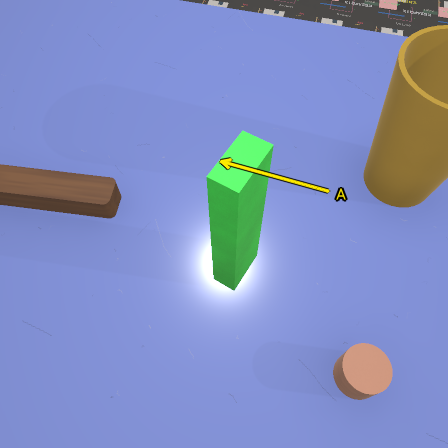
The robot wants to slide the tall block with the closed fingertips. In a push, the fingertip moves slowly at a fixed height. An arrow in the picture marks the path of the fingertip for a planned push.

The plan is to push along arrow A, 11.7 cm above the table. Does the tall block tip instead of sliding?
Yes
